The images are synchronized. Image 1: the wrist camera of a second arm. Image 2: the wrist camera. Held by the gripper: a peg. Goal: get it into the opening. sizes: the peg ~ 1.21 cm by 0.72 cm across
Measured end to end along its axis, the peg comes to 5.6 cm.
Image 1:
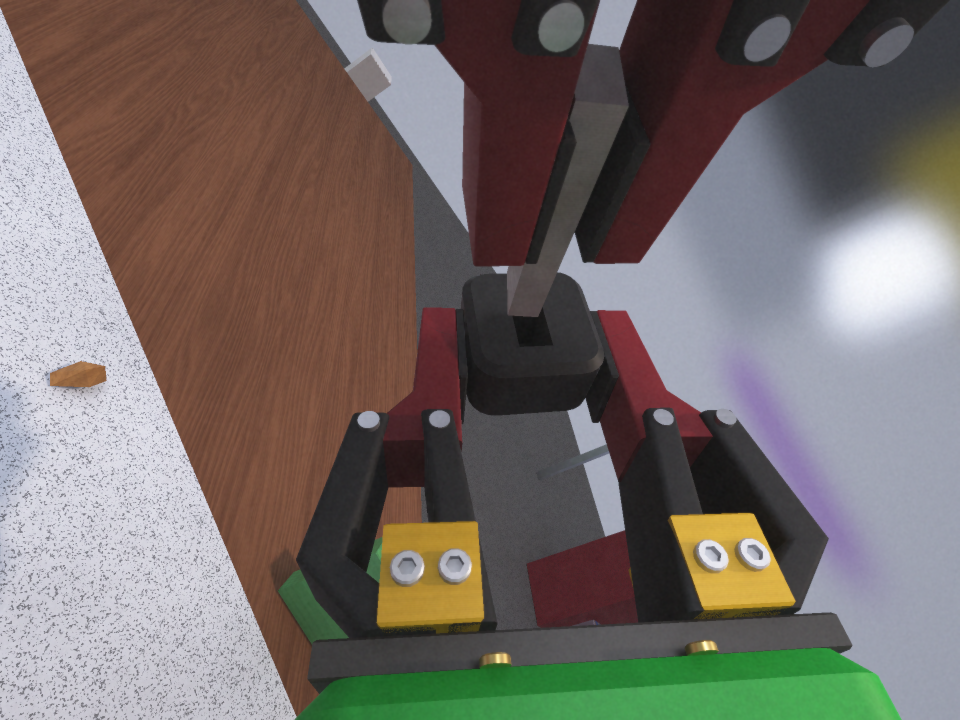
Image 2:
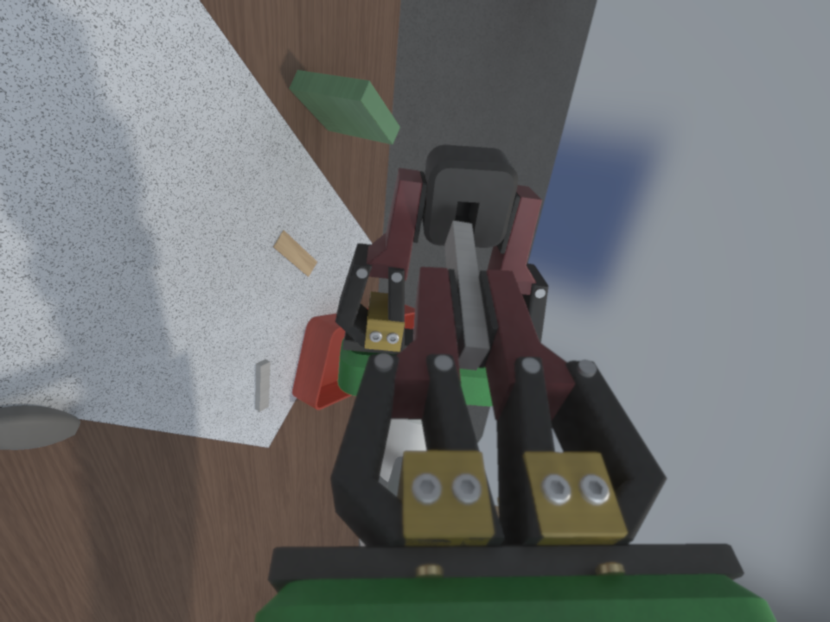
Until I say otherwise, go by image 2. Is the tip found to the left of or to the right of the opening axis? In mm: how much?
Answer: left, 5 mm
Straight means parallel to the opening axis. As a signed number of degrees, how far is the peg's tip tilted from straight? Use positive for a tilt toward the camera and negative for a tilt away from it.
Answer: +11°
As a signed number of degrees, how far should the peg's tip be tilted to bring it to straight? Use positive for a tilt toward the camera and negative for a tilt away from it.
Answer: -11°
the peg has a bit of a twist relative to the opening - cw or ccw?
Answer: cw
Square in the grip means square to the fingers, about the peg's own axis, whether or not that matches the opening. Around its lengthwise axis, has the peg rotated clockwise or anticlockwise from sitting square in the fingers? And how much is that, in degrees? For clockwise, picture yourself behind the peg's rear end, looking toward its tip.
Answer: clockwise, 7°
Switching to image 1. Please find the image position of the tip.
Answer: (522, 294)
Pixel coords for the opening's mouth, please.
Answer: (531, 325)
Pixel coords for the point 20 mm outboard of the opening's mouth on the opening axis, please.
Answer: (546, 268)
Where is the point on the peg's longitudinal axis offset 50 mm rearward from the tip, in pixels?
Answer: (584, 111)
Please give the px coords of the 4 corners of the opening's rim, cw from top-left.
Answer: (510, 306), (542, 305), (553, 345), (519, 346)
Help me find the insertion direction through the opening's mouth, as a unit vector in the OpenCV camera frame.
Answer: [-0.10, 0.60, 0.80]
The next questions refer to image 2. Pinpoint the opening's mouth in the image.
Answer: (466, 217)
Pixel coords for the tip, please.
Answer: (457, 234)
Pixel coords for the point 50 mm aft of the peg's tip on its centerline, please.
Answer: (469, 342)
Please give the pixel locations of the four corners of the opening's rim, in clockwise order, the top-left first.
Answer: (457, 201), (479, 202), (474, 233), (452, 232)
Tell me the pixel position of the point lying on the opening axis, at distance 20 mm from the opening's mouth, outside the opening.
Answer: (473, 242)
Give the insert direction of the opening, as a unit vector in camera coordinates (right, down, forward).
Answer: [-0.04, -0.62, 0.78]
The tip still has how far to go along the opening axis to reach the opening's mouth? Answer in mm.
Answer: 13 mm
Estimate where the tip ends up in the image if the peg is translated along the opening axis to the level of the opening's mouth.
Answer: (454, 219)
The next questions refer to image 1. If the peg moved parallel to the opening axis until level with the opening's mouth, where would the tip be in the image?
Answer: (514, 329)
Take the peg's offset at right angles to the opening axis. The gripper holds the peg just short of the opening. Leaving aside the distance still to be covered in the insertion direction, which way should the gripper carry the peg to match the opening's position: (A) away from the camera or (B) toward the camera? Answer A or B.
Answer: A
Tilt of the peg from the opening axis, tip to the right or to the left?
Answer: left
